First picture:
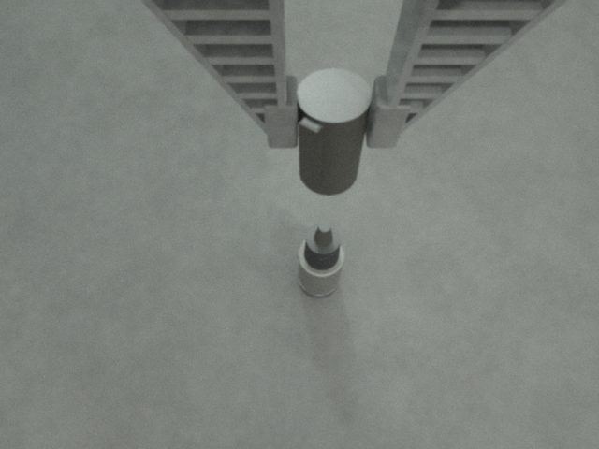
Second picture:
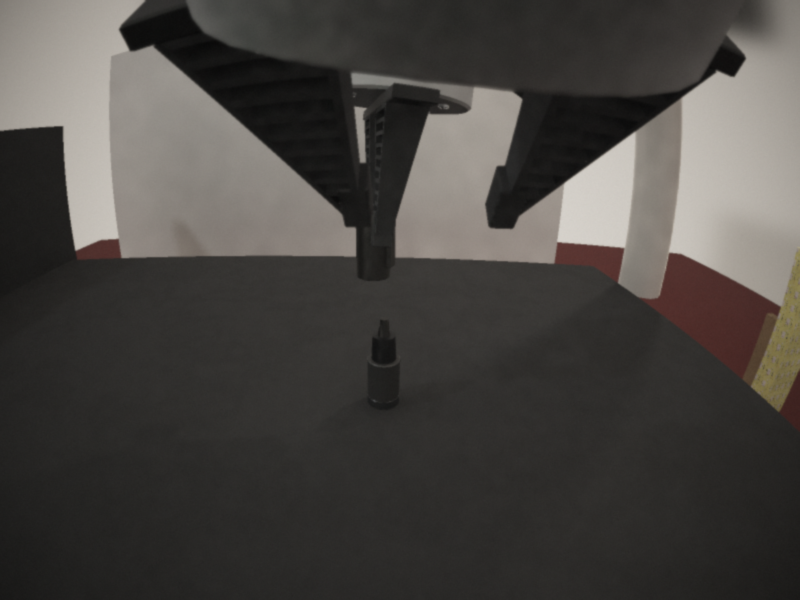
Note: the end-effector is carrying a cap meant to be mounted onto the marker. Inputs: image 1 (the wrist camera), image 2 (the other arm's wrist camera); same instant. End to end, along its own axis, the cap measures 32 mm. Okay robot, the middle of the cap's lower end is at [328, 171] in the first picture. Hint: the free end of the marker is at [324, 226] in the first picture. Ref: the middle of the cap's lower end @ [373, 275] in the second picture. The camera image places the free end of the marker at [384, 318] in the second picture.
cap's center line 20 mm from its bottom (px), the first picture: [331, 128]
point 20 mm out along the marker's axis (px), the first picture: [328, 198]
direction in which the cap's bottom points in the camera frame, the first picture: [0.02, 0.47, 0.88]
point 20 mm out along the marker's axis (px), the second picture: [384, 285]
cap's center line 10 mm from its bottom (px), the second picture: [373, 257]
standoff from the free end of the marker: 26.0 mm
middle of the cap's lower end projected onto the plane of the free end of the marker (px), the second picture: [373, 319]
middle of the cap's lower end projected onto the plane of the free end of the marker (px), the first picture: [324, 211]

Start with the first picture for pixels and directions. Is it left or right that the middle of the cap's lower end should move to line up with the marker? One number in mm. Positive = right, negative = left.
0.9

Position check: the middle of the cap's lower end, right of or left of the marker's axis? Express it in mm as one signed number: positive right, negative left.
-0.9

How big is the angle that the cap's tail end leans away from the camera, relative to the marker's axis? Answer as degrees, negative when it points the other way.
1

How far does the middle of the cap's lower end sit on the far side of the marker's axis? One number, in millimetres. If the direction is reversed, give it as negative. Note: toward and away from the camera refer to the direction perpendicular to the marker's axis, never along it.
6.2

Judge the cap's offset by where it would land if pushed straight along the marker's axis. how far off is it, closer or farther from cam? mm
farther, 6.2 mm
